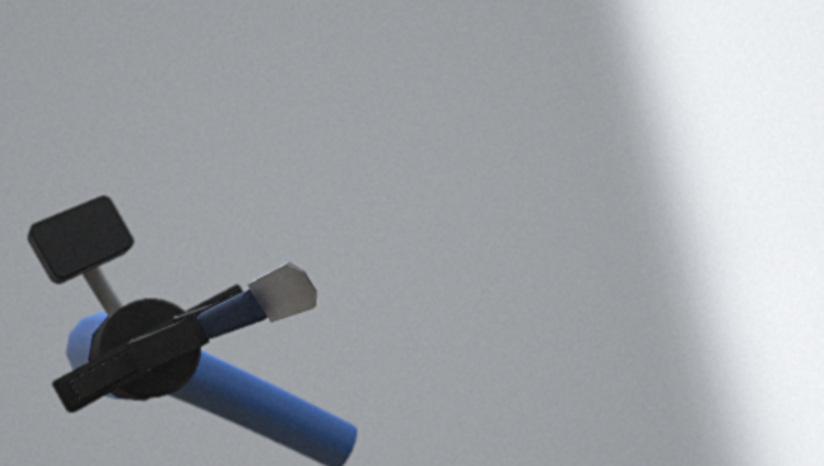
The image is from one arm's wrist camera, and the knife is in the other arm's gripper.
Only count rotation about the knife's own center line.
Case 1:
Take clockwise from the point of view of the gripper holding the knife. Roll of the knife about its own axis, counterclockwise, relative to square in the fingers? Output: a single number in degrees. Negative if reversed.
-4
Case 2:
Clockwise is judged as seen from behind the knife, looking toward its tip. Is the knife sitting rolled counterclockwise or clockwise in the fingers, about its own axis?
Clockwise
